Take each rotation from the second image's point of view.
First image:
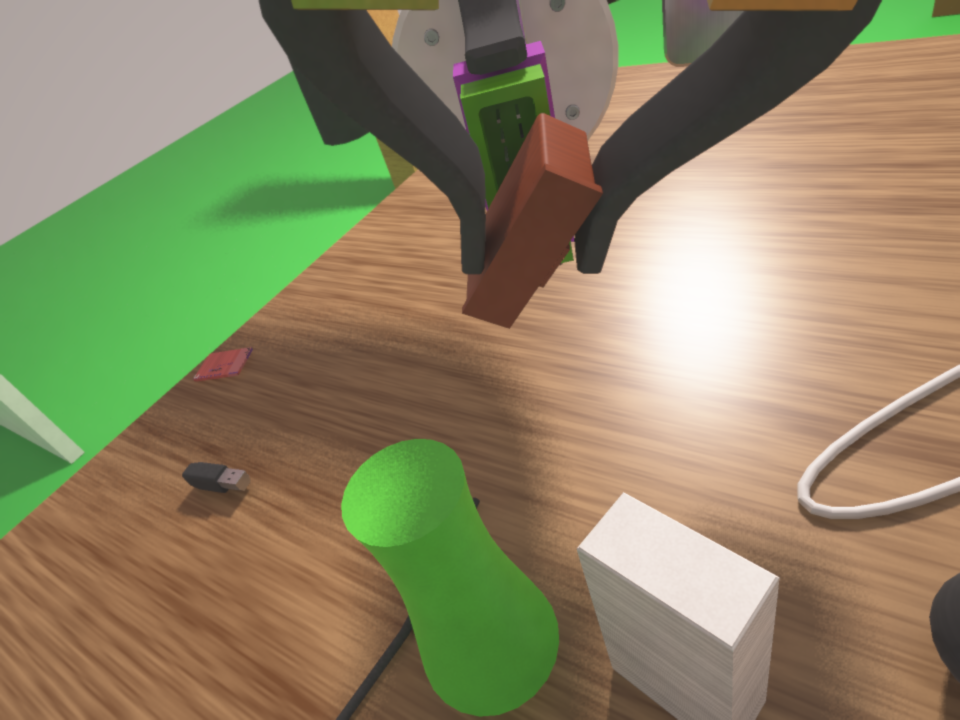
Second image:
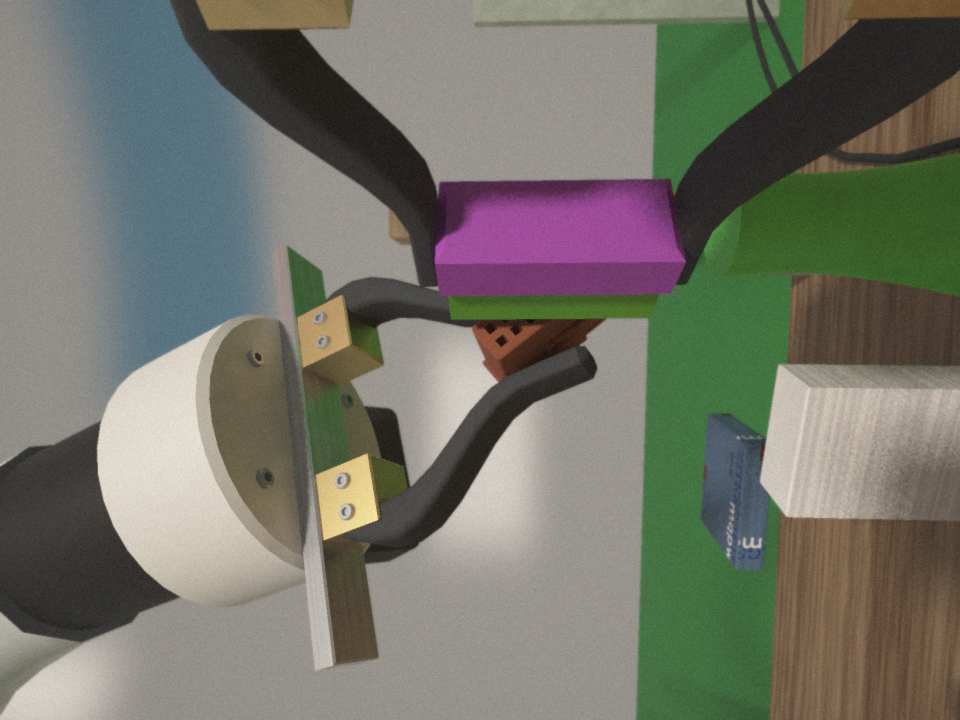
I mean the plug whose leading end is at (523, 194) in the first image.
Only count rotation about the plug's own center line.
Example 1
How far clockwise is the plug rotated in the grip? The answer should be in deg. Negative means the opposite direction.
-23
